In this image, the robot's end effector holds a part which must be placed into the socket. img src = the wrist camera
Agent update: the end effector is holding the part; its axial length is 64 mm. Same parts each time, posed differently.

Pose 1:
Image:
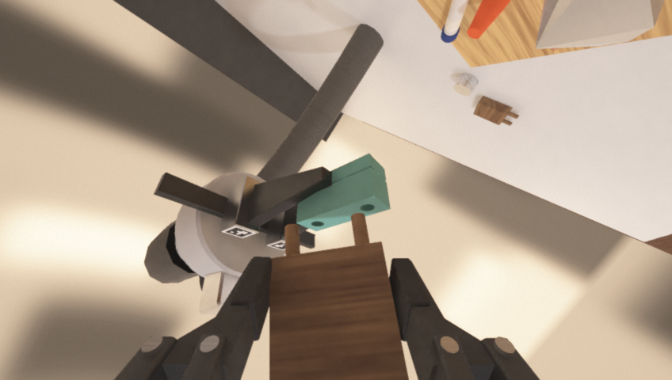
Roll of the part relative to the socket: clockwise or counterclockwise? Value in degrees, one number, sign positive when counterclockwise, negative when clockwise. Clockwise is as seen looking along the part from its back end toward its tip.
-26
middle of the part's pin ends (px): (324, 220)
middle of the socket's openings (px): (340, 216)
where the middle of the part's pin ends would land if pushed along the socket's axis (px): (324, 208)
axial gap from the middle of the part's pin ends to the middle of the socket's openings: 7 mm

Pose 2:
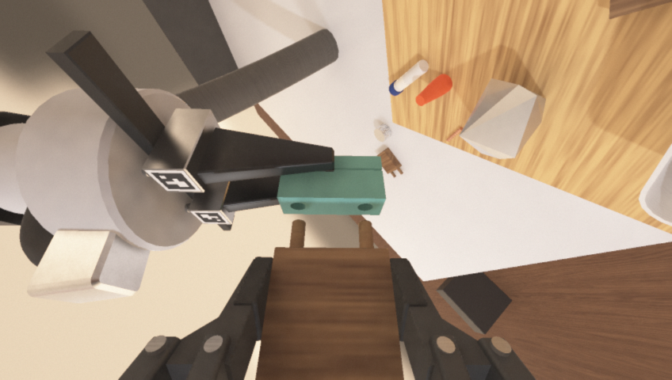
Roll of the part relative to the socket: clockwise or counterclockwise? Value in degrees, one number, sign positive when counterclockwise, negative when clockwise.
0
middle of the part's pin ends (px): (332, 222)
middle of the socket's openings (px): (331, 206)
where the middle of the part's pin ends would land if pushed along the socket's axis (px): (332, 212)
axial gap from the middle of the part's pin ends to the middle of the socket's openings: 5 mm

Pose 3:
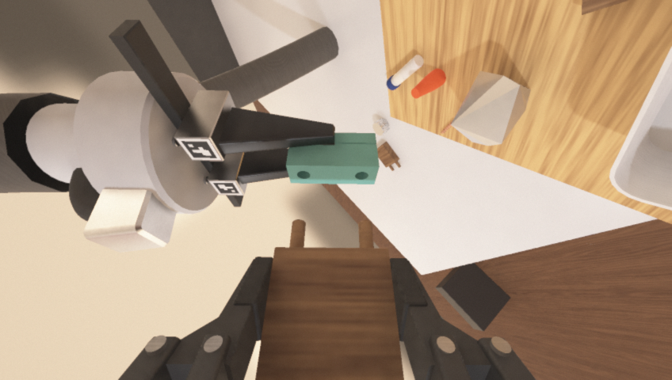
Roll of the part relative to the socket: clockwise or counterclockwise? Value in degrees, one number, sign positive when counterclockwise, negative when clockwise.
0
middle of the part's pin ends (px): (332, 222)
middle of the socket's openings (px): (332, 175)
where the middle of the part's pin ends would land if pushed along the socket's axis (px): (332, 175)
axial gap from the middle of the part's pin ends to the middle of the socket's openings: 28 mm

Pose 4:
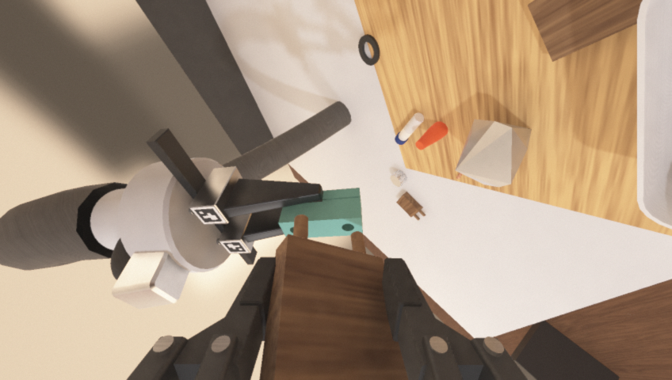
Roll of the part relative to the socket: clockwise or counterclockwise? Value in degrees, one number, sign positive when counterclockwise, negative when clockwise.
-39
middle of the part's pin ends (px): (330, 226)
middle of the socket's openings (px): (321, 229)
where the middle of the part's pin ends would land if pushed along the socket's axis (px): (331, 207)
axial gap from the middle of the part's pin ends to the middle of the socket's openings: 13 mm

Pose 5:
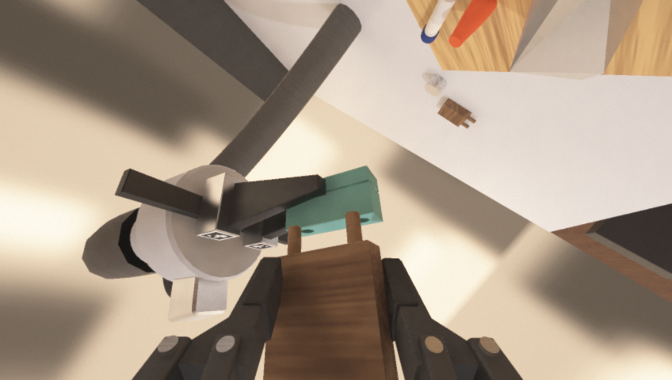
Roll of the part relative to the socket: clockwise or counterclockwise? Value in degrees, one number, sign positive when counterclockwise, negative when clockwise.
2
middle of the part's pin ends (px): (321, 220)
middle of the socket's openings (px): (333, 226)
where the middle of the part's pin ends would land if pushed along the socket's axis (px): (321, 219)
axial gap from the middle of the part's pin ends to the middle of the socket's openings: 0 mm

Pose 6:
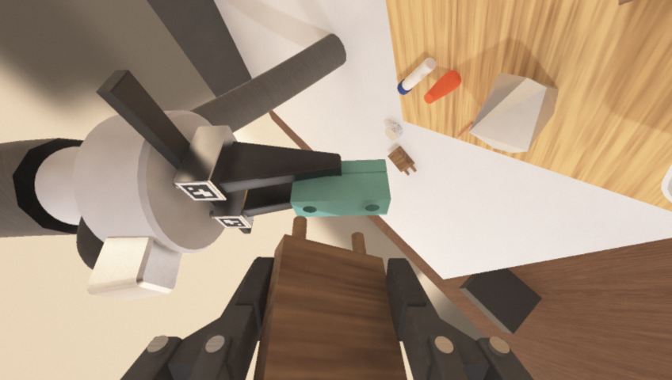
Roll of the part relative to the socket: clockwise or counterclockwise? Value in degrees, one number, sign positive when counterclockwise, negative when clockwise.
-31
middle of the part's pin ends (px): (330, 227)
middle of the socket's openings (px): (340, 208)
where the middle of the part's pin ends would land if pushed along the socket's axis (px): (330, 212)
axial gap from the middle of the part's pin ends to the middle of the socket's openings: 9 mm

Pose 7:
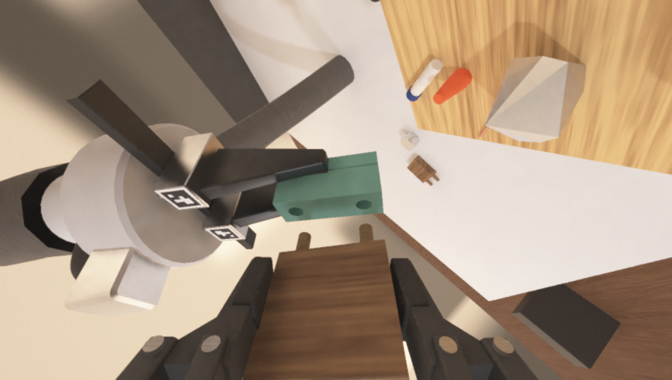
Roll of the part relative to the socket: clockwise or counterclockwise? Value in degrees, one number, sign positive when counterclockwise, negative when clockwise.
2
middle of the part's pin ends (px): (334, 231)
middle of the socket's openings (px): (329, 208)
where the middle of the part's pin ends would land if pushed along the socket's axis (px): (334, 227)
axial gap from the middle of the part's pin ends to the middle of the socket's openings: 2 mm

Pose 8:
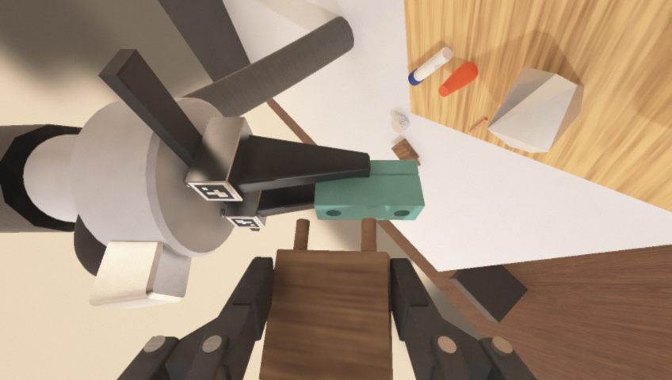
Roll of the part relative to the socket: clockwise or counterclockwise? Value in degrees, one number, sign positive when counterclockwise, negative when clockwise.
15
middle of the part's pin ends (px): (334, 219)
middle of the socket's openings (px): (367, 213)
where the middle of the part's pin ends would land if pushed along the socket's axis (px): (334, 213)
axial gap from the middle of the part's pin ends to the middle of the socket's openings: 3 mm
